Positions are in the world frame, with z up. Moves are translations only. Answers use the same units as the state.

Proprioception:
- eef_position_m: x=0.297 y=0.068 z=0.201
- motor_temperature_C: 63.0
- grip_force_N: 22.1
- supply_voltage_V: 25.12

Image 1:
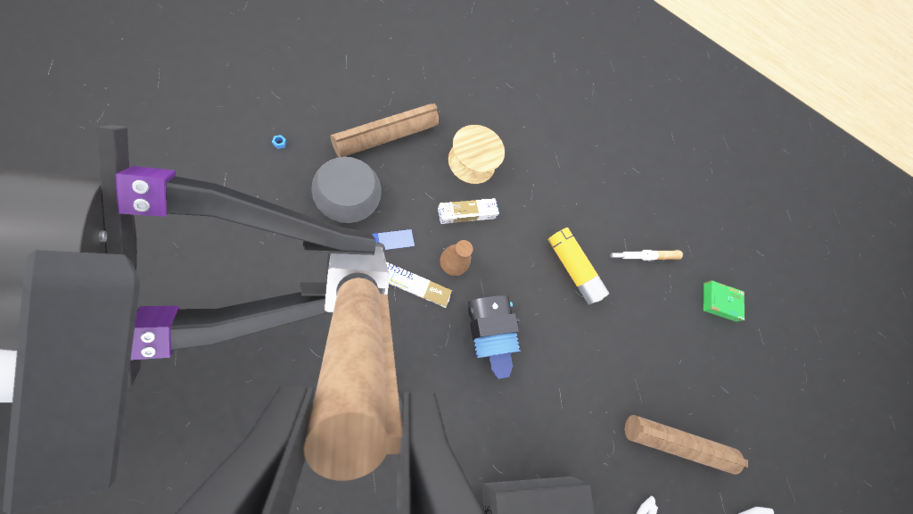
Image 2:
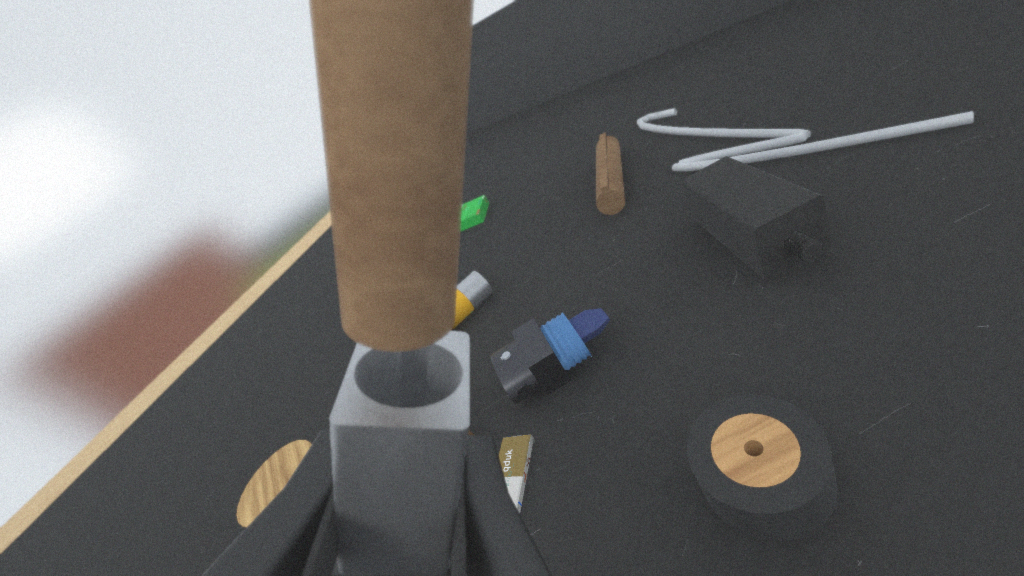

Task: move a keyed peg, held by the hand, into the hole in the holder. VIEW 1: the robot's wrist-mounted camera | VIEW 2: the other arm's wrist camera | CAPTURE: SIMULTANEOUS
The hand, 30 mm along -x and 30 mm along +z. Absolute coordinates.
x=0.267 y=0.068 z=0.231
